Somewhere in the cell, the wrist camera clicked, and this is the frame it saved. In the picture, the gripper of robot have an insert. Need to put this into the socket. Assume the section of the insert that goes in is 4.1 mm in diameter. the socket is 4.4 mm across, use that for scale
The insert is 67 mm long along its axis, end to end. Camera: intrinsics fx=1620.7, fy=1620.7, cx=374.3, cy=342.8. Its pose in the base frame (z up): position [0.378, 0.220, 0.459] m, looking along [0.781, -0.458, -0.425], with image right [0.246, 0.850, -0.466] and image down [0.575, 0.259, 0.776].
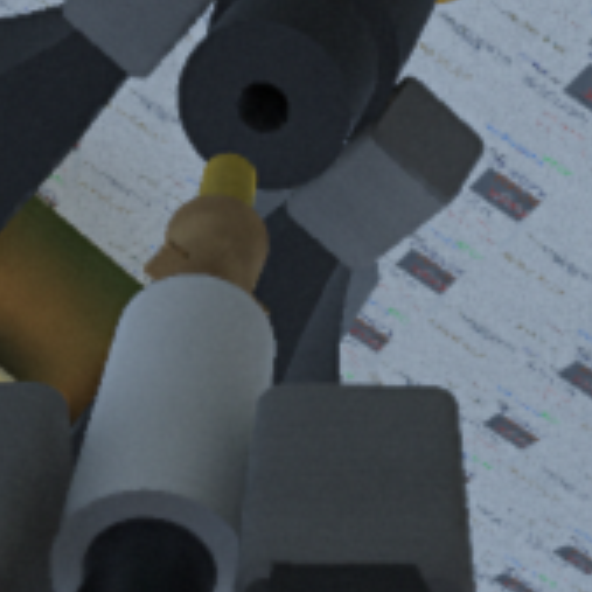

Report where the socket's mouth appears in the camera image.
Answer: (263, 107)
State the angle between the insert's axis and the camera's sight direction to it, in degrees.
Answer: 23°
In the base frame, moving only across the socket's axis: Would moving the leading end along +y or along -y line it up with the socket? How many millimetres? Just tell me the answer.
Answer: -y, 0.1 mm
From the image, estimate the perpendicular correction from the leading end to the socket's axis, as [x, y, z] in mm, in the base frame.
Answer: [-1.3, -0.1, -0.7]
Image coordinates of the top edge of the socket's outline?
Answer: (262, 81)
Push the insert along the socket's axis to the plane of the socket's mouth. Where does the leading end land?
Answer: (265, 124)
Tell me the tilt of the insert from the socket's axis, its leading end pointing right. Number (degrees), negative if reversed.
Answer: -10
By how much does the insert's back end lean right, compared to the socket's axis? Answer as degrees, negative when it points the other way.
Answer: 10
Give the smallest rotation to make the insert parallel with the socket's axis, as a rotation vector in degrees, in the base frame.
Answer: [9, 0, 5]
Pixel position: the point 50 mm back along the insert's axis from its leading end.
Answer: (150, 571)
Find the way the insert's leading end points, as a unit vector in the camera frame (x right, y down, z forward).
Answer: [0.00, -0.47, 0.88]
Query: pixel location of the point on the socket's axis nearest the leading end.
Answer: (227, 159)
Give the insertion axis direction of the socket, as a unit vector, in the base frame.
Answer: [0.45, -0.37, -0.81]
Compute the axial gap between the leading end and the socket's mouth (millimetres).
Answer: 11.5 mm
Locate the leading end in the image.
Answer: (229, 177)
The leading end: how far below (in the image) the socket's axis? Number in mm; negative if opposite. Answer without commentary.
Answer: 1.5
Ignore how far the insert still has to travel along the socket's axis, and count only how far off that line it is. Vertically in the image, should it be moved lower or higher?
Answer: Higher
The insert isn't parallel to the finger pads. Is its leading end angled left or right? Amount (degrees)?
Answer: 0°
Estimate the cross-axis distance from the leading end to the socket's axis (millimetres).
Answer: 1.5 mm
